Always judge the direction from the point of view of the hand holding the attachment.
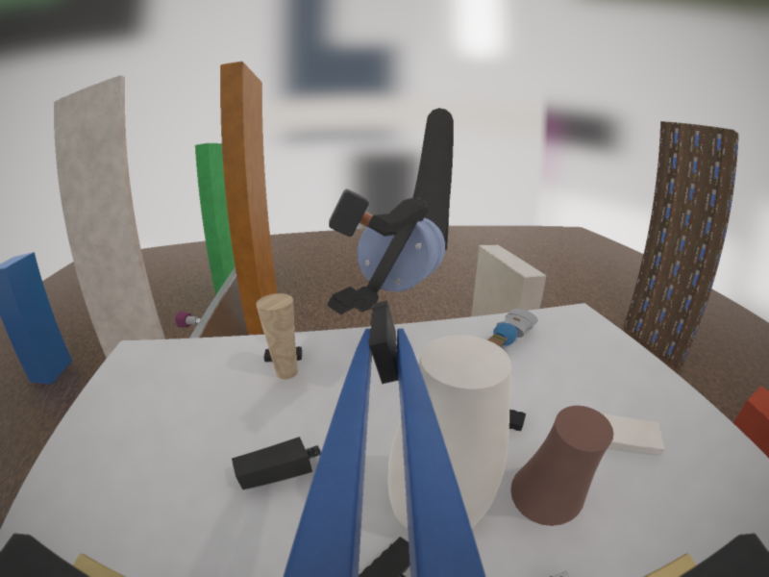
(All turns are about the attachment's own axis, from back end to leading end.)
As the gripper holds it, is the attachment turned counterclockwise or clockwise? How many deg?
counterclockwise, 15°

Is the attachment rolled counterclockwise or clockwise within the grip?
counterclockwise
